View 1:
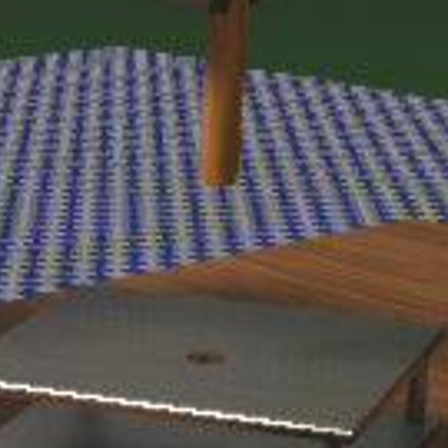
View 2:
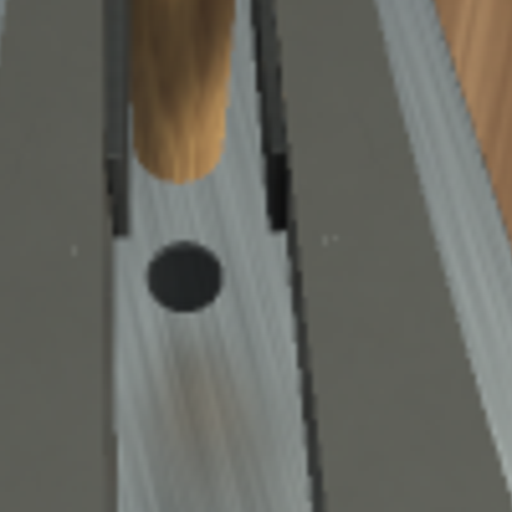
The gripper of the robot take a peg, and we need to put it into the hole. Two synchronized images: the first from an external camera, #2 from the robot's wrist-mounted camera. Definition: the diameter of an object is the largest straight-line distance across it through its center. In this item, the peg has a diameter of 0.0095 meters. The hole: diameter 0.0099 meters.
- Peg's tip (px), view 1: [217, 181]
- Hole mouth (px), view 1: [206, 358]
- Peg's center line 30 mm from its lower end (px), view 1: [225, 57]
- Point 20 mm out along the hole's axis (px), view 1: [210, 278]
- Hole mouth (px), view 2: [184, 276]
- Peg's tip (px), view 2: [178, 141]
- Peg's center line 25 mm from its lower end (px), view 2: [181, 28]
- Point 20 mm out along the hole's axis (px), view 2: [182, 224]
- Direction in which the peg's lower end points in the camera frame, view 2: [-0.11, 0.57, 0.81]
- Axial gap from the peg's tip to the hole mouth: 44.0 mm
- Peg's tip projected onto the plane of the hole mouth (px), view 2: [184, 272]
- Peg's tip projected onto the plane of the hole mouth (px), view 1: [208, 358]
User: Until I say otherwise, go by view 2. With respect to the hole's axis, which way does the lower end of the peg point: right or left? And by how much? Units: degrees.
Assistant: Left, 1.7°
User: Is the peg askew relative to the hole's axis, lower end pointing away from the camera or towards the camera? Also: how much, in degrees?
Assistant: Towards, 1.7°
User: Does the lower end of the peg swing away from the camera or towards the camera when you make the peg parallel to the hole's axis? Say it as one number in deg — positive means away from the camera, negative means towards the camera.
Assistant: 1.7
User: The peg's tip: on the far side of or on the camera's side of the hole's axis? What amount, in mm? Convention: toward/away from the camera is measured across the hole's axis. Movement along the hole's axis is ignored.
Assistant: Far side, 0.7 mm
